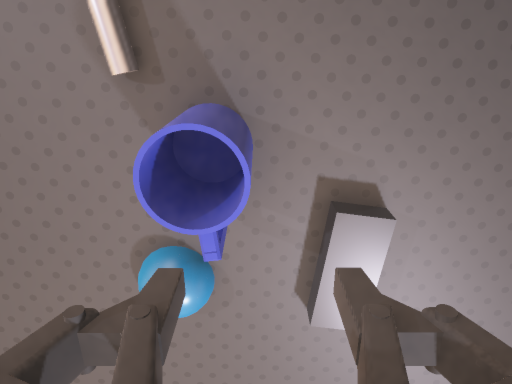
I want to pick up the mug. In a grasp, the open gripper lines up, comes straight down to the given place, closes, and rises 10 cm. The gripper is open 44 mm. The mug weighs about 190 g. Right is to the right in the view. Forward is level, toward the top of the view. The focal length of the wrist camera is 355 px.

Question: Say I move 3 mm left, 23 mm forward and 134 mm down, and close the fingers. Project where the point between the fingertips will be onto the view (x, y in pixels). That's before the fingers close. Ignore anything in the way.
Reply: (254, 123)

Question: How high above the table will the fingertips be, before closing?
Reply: 63 mm

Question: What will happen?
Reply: A finger hits the mug on the way in.
